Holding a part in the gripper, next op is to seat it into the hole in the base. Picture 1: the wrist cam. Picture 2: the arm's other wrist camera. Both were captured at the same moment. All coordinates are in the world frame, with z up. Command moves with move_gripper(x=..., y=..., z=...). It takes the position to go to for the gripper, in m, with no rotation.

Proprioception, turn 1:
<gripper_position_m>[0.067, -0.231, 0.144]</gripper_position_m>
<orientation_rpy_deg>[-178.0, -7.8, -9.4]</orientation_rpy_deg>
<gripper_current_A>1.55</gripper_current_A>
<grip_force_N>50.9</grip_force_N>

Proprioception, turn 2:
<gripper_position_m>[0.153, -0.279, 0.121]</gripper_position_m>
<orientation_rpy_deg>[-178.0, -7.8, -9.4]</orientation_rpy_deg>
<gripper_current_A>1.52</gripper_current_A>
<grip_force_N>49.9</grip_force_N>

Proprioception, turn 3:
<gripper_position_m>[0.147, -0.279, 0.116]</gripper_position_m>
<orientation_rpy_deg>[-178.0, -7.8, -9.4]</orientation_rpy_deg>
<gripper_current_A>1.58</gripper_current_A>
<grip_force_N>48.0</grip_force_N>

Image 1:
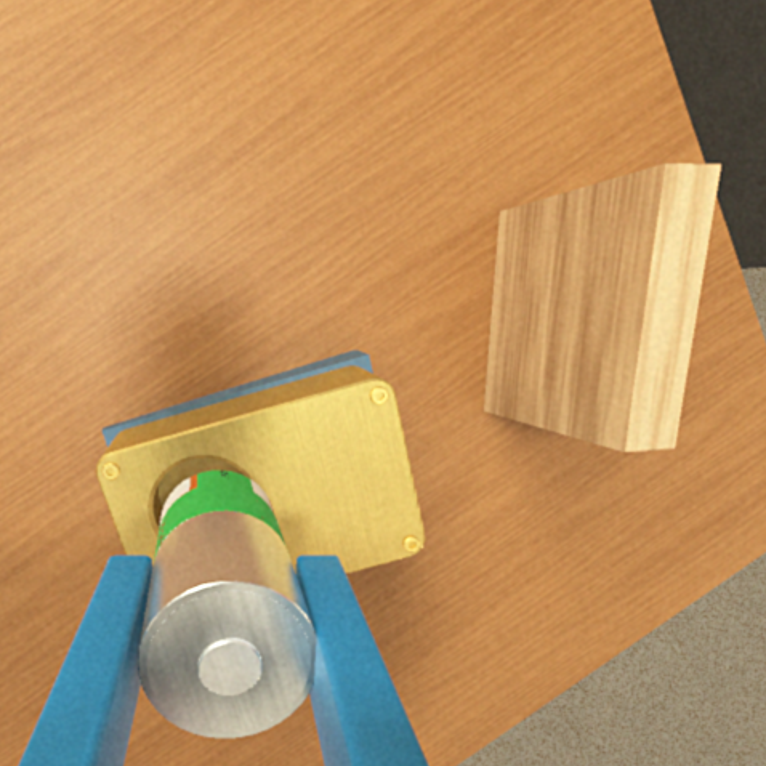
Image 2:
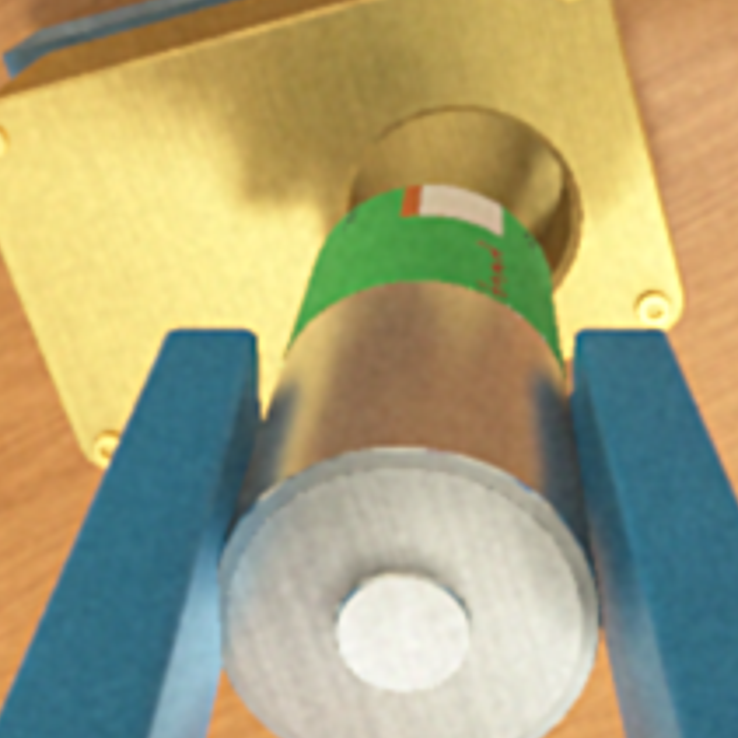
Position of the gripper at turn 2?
[0.153, -0.279, 0.121]
